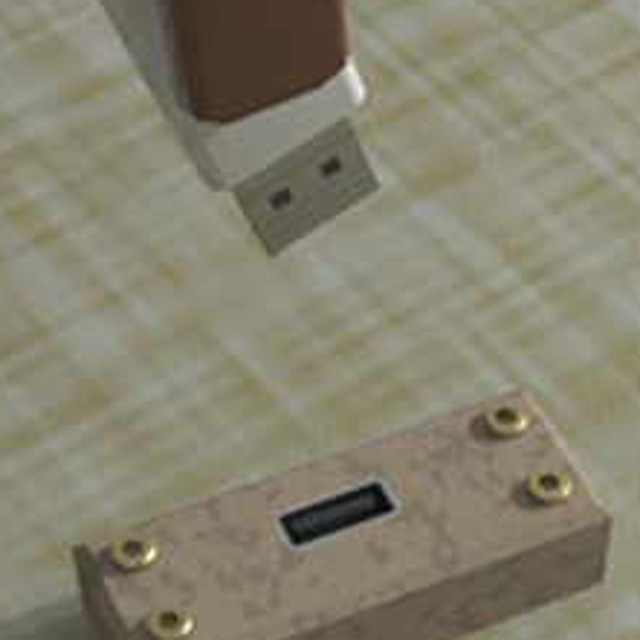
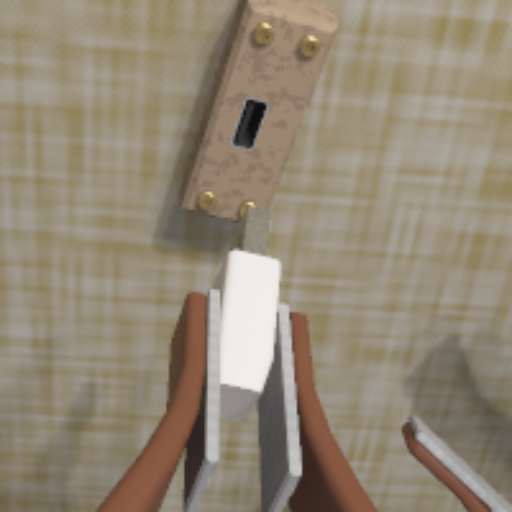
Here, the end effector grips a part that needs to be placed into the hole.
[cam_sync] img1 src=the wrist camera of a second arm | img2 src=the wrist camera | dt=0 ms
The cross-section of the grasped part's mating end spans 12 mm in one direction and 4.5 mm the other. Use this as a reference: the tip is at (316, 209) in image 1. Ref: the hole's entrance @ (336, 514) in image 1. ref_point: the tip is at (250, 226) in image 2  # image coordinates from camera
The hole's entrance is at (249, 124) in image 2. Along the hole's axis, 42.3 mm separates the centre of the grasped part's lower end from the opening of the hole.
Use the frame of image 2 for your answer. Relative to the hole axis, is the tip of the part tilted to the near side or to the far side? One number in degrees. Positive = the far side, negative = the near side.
-16
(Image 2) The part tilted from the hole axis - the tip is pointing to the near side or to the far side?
Near side
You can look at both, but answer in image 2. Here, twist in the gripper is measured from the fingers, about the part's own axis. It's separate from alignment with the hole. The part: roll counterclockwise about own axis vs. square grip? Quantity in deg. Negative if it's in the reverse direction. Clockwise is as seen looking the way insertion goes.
0
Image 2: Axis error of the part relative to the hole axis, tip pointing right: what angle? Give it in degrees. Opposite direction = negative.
9
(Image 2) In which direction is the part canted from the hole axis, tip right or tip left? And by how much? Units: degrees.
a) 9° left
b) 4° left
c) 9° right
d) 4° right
c
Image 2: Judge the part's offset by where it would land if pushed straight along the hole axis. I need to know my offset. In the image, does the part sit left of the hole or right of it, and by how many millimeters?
Left of it, 2 mm
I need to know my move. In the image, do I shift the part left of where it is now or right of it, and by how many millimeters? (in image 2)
Right of it, 2 mm
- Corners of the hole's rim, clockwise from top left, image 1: (275, 516), (378, 479), (397, 511), (293, 548)
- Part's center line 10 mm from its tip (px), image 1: (279, 135)
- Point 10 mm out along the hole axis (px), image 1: (335, 452)
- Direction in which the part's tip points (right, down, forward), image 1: [0.32, 0.42, 0.85]
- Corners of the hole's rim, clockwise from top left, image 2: (247, 98), (267, 103), (251, 149), (231, 144)
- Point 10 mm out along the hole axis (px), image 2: (251, 145)
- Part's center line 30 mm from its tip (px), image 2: (235, 361)
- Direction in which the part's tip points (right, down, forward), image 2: [0.09, -0.75, 0.65]
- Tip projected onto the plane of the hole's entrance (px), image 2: (242, 124)
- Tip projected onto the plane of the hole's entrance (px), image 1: (326, 506)
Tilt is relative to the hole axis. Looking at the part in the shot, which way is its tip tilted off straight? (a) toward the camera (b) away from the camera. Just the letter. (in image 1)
b
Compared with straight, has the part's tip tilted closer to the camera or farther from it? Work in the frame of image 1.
Farther from the camera.
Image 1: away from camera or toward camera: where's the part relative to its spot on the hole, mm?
away from camera, 1 mm
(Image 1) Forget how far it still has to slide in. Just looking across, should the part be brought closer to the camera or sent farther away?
closer
